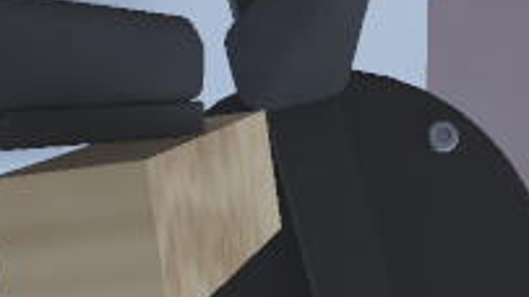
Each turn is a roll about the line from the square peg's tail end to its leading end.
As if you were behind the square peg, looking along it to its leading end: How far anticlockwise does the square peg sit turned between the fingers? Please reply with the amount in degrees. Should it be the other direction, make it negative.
+9.3
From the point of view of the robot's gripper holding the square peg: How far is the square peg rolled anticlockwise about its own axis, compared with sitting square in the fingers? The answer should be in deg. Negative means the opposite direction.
+9.3
